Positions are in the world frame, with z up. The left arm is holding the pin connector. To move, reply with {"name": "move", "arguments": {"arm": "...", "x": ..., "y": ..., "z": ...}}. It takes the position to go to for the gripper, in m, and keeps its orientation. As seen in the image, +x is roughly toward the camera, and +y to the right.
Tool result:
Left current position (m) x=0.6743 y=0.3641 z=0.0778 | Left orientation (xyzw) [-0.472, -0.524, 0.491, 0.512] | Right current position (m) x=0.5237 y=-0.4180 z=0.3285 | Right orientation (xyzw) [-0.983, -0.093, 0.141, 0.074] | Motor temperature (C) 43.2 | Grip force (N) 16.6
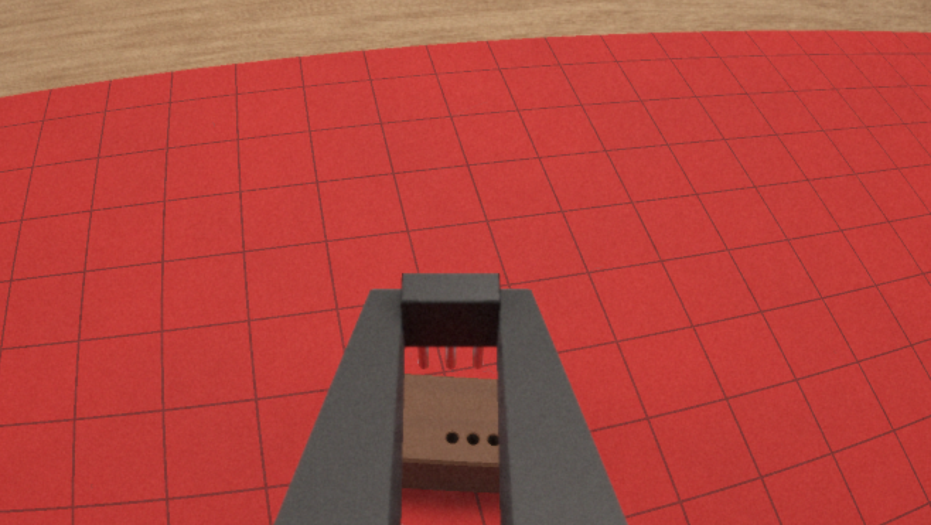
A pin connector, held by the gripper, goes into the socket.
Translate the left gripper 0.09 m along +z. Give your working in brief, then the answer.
Now at x=0.6743 y=0.3641 z=0.0778
Move by x=0.0000 y=0.0000 z=0.0900
x: 0.6743 + 0.0000 = 0.6743
y: 0.3641 + 0.0000 = 0.3641
z: 0.0778 + 0.0900 = 0.1678
Answer: {"name": "move", "arguments": {"arm": "left", "x": 0.6743, "y": 0.3641, "z": 0.1678}}
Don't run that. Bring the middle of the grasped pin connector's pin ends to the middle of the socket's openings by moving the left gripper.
{"name": "move", "arguments": {"arm": "left", "x": 0.6686, "y": 0.3726, "z": 0.0334}}
